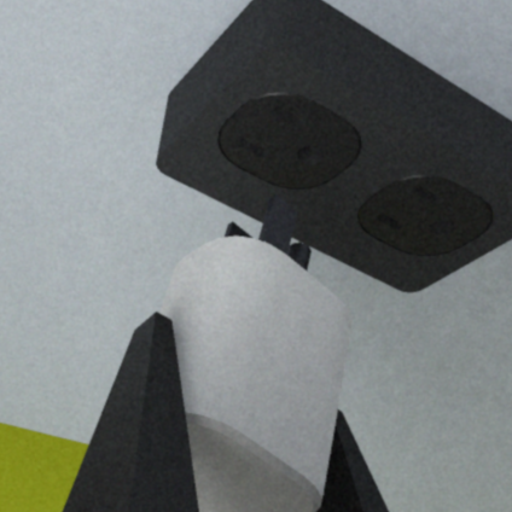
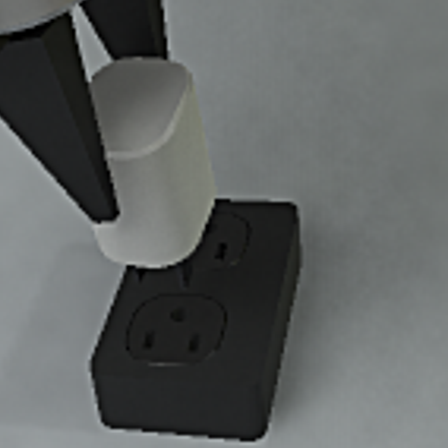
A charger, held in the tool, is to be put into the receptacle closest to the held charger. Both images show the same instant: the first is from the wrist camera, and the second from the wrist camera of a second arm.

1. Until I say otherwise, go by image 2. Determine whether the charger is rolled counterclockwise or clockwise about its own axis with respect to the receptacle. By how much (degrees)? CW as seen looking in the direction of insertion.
Clockwise, 7°

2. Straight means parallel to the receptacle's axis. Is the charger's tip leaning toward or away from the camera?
It's leaning away from the camera.

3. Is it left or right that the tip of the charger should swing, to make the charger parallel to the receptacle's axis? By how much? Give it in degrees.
Left, 5°

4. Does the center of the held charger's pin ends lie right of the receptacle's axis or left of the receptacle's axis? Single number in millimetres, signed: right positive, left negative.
0.9

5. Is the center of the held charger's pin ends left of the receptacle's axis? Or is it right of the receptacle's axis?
Right
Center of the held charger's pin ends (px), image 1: (280, 232)
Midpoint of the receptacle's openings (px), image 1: (289, 144)
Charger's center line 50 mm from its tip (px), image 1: (225, 440)
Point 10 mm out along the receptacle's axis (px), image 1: (286, 179)
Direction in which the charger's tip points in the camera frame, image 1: [0.24, -0.74, 0.63]
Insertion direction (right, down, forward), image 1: [0.11, -0.83, 0.55]
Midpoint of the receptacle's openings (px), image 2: (176, 328)
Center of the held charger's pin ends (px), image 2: (170, 263)
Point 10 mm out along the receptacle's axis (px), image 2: (172, 301)
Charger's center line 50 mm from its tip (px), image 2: (134, 126)
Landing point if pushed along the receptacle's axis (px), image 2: (179, 328)
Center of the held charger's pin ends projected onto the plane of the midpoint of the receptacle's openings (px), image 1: (287, 146)

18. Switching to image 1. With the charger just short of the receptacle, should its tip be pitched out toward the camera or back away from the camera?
Out toward the camera

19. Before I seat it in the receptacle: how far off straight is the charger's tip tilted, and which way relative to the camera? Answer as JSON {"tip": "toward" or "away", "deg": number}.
{"tip": "away", "deg": 7}
